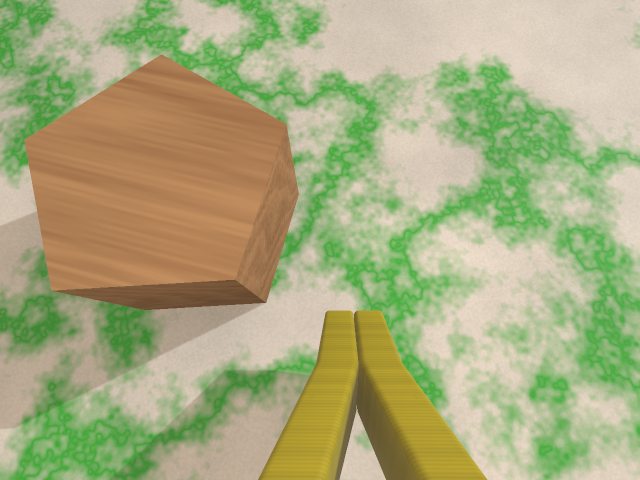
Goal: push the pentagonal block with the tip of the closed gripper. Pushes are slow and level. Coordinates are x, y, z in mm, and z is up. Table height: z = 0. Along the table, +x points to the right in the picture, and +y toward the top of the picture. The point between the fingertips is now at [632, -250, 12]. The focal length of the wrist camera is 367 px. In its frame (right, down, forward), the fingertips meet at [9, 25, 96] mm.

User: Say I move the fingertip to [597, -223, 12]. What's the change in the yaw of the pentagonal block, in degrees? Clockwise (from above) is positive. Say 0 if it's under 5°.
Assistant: 0

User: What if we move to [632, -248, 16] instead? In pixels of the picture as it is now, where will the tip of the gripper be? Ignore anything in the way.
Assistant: [353, 330]

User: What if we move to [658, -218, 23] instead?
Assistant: [455, 208]
